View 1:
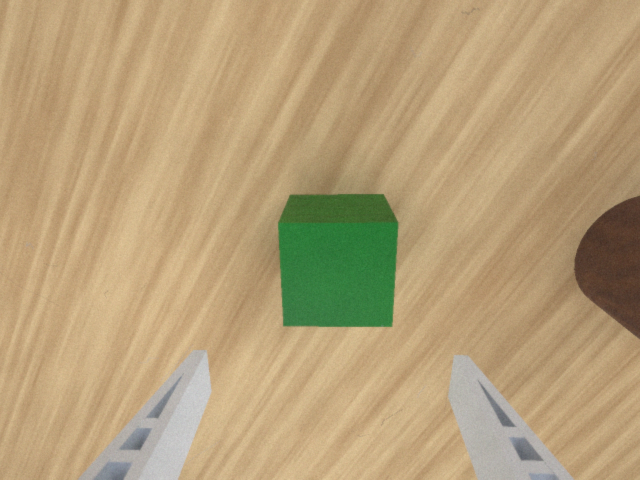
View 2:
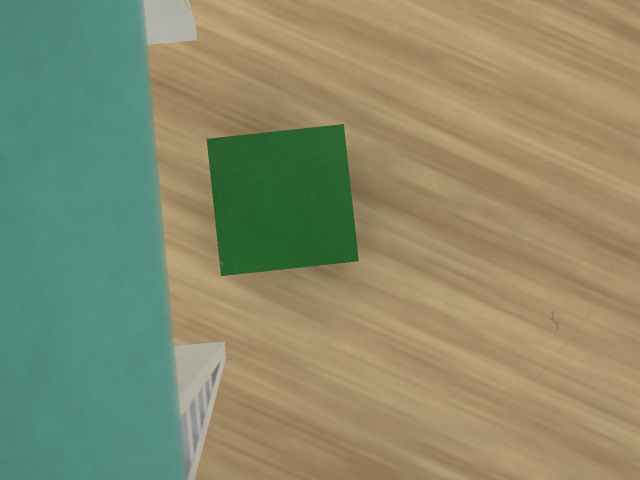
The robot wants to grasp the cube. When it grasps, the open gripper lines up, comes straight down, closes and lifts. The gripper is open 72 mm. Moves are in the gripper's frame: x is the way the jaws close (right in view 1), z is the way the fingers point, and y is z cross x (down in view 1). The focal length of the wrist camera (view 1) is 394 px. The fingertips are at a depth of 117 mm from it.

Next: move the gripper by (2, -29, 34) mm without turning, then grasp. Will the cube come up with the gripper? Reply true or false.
true

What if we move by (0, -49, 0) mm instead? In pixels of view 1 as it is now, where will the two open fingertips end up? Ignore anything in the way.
(190, 214) and (473, 217)

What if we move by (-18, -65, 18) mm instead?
(141, 141) and (394, 142)

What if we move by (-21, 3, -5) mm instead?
(134, 388) and (382, 394)
